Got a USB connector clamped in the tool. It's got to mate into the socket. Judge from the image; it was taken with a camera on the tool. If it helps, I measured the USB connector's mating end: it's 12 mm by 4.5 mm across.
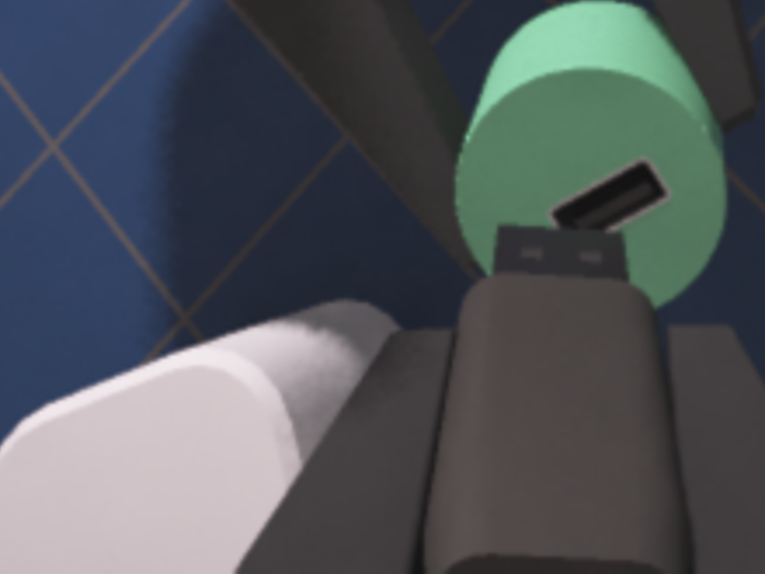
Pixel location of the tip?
[559, 250]
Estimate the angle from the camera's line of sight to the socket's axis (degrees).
29 degrees
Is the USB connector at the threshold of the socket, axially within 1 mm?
no
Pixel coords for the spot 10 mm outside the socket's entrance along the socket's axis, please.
[604, 254]
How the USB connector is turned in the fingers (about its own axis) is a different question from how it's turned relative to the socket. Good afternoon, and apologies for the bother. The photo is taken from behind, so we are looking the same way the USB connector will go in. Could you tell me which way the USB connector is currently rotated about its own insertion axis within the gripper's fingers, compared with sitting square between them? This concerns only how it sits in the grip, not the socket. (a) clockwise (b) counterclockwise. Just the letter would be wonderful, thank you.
a
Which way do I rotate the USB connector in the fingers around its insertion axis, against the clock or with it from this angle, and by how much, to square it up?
Against the clock, 6°
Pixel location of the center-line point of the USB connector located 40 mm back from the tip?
[557, 558]
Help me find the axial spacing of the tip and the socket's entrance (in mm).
20 mm
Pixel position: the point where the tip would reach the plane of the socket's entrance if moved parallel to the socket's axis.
[574, 151]
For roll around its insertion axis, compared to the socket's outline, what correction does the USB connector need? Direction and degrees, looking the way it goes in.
Counterclockwise 36°
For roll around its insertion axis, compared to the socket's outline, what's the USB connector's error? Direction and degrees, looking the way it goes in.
Clockwise 36°
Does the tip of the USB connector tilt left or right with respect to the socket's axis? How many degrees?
left, 4 degrees
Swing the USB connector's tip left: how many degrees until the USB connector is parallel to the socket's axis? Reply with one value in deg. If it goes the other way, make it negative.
-4
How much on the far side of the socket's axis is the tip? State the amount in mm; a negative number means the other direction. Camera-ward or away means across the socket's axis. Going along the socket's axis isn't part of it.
-6
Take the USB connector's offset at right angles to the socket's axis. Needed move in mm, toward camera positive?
-6 mm
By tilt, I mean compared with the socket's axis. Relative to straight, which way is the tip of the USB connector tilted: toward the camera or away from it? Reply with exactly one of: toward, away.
away
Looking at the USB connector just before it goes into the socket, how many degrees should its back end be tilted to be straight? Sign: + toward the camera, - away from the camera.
-6°
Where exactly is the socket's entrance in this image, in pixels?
[609, 203]
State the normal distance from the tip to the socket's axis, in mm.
7 mm
